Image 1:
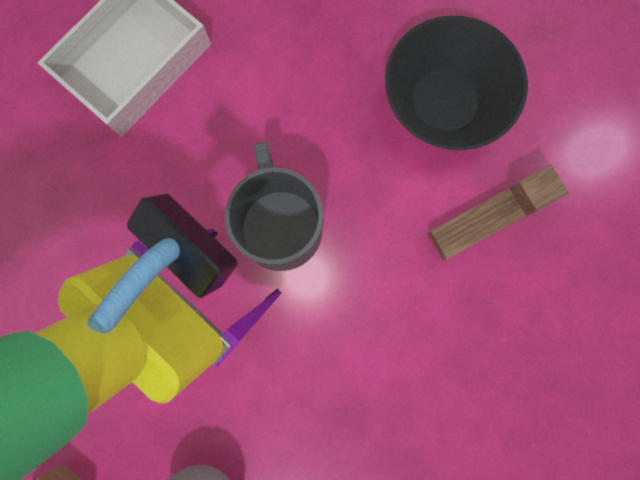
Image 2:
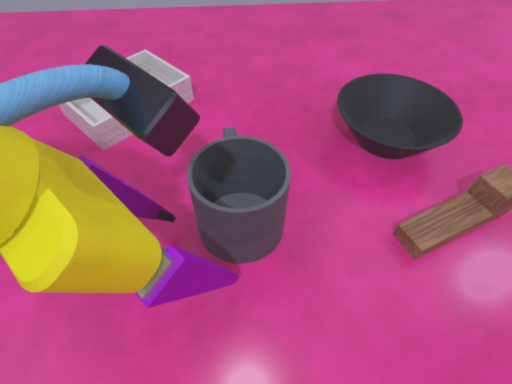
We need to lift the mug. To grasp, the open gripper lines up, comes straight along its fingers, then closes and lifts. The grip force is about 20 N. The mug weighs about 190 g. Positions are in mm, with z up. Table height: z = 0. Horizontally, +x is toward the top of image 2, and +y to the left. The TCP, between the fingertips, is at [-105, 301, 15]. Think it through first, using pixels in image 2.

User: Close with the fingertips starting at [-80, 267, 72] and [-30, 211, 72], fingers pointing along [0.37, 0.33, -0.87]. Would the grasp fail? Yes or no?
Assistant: Open fingertips: [240, 180] and [308, 136]
Their height above the table: 72 mm
Way in: clear.
The fingers overlap it by 4 mm from their tips.
Width at the pads: 4 mm
Once gripped, the pads press on it head-on.
Weight: about 190 g
Center of mass: [239, 199]
The pads can hold that.
Answer: No
